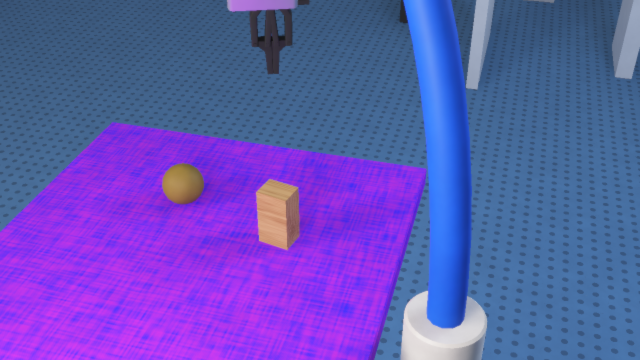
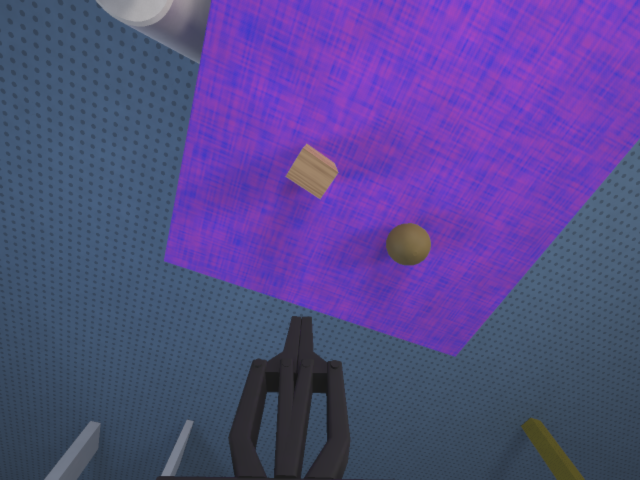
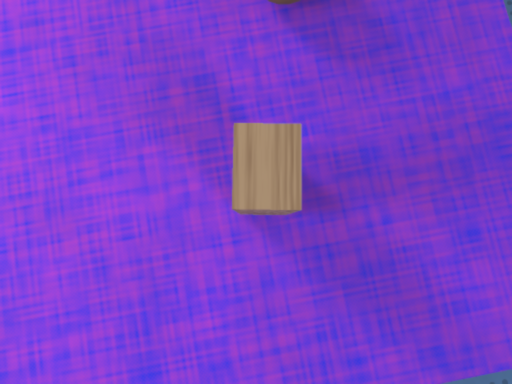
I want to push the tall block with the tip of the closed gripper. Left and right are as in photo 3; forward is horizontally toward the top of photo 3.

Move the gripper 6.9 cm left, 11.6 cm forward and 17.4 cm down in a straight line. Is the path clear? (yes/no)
no
